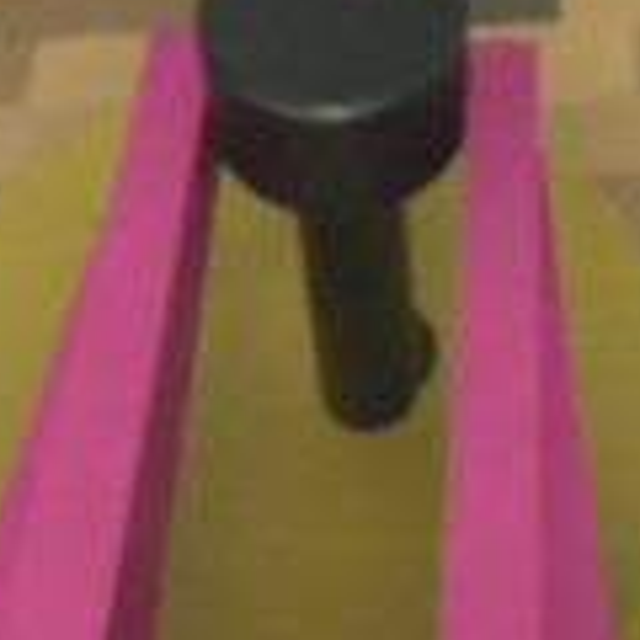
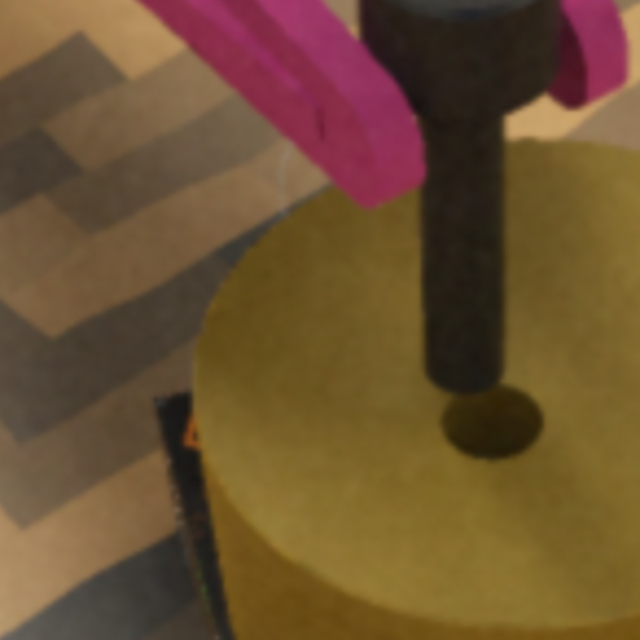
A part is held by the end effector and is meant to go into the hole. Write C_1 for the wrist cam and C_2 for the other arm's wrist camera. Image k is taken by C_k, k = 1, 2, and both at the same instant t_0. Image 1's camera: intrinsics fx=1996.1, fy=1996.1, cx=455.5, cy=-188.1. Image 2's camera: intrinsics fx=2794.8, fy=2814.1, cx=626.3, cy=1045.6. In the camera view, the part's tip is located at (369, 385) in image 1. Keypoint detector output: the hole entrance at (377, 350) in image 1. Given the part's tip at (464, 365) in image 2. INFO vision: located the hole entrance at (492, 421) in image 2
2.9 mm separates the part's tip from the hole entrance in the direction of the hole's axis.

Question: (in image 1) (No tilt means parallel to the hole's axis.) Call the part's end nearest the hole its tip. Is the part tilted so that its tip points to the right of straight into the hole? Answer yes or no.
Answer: yes
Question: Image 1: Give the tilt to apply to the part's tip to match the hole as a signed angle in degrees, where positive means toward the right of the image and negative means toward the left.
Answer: -2°
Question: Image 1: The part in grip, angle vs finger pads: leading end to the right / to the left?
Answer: Right
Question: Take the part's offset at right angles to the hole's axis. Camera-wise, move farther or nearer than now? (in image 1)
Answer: Farther
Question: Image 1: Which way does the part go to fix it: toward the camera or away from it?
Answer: Away from the camera, 4.6 mm.
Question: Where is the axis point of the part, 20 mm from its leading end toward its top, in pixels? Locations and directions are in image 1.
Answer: (353, 227)
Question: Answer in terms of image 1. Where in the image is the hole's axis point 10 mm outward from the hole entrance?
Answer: (376, 276)
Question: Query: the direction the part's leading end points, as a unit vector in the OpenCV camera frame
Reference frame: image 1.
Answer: [0.02, 0.72, 0.70]
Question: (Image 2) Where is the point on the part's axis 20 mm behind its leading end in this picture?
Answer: (462, 184)
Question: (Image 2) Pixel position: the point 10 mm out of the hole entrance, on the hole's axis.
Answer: (488, 338)
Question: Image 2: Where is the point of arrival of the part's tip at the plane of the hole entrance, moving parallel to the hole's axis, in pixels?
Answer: (466, 389)
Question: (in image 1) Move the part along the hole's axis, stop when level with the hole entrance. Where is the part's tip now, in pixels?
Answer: (369, 406)
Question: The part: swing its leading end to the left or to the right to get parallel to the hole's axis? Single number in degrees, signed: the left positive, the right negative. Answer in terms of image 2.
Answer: -2
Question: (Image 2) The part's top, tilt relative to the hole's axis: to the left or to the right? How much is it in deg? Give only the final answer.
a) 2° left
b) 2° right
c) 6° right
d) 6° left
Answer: b
